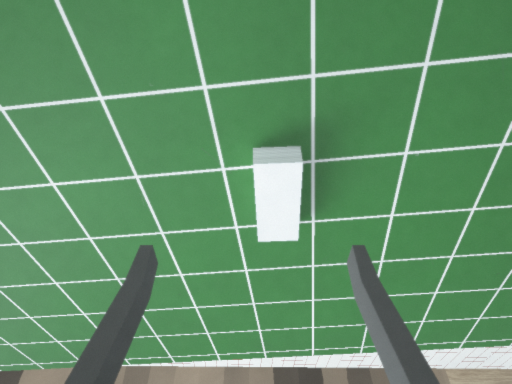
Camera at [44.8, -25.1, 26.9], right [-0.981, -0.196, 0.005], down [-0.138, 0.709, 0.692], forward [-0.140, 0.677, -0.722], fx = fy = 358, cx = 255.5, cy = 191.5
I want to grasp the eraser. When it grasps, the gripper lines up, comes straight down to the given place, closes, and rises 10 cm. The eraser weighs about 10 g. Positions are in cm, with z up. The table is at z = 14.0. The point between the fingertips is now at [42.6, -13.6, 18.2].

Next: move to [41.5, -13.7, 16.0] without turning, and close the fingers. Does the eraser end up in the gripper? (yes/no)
no

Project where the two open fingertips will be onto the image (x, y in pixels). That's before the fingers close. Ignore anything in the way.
[191, 214] and [364, 214]

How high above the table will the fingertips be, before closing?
2.0 cm

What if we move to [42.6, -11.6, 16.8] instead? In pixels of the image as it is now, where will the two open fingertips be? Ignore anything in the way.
[161, 253] and [327, 253]

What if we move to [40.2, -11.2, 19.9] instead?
[206, 325] and [390, 325]
